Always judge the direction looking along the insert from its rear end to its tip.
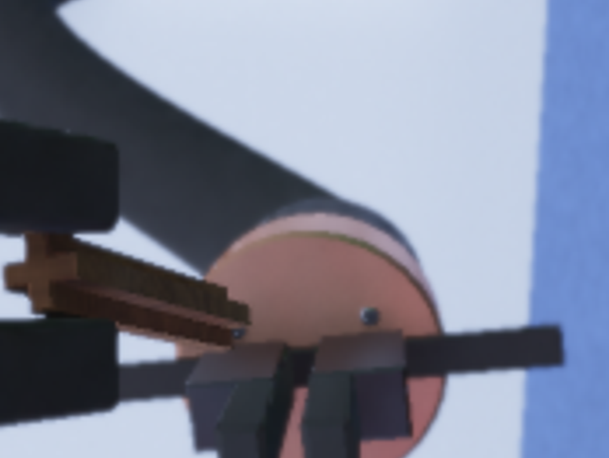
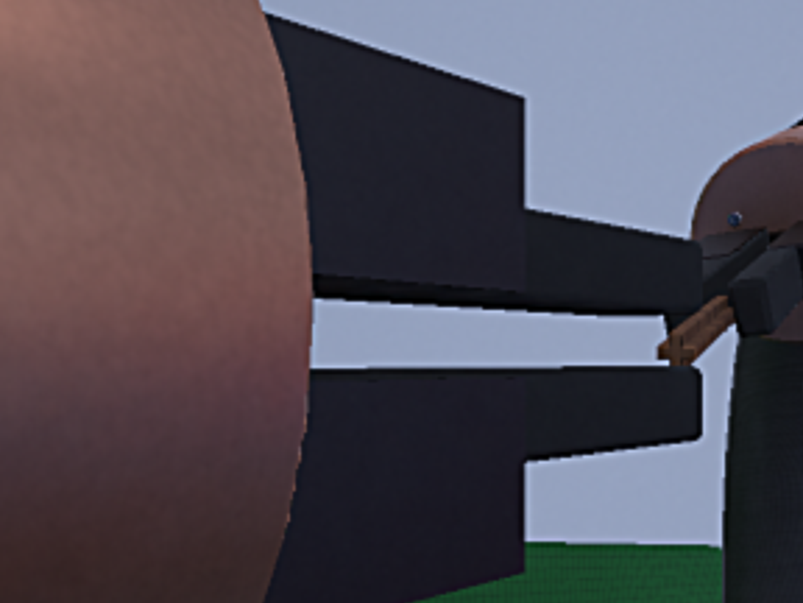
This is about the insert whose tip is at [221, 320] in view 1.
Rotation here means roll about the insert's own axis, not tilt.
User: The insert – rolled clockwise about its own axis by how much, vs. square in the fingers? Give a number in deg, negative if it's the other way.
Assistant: -9
